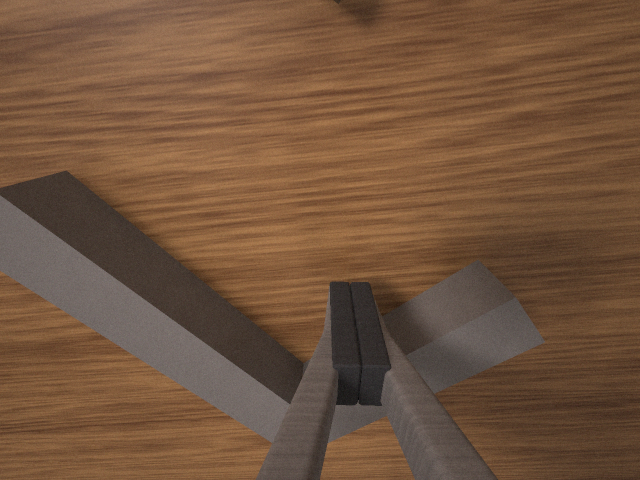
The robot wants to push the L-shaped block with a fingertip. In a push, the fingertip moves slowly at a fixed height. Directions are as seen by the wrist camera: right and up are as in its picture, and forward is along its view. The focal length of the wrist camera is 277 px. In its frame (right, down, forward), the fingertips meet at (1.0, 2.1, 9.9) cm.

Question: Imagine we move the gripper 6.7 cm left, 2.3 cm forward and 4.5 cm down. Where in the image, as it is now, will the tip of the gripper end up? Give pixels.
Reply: (190, 390)

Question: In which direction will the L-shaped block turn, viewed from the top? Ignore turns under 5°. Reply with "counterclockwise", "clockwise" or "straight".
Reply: straight

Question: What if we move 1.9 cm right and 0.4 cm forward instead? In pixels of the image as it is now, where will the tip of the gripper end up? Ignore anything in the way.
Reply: (397, 296)

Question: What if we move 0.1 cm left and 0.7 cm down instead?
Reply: (345, 319)

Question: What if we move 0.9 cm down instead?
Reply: (348, 322)
